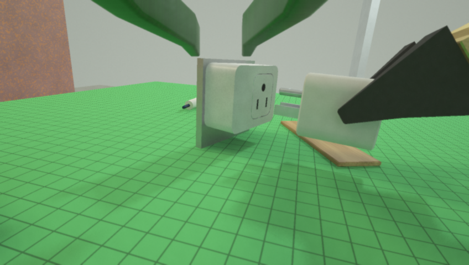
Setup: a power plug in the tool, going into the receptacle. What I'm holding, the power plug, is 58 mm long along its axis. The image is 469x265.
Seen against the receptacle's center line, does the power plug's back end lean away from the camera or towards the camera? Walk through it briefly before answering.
If it were straight, the power plug would be seen about 66° from end-on
It's seen about 75° from end-on
Its back end leans 75 - 66 = 9° away from the camera, so its tip points towards the camera
Answer: Away
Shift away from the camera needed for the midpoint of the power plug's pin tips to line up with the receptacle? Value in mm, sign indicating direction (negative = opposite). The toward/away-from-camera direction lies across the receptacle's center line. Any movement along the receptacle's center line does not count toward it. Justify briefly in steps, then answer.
Tip at (278, 100), receptacle at (262, 96)
Gap along the axis ≈ 14.5 mm
Pushed straight in, it lands at (259, 96)
Its miss has a component of 3.5 px towards the camera
Scale that way ≈ 0.7 px/mm
Offset = 3.5 / 0.7 = 5.0 mm
Answer: 5.0
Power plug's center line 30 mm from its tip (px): (327, 107)
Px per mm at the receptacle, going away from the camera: 0.7
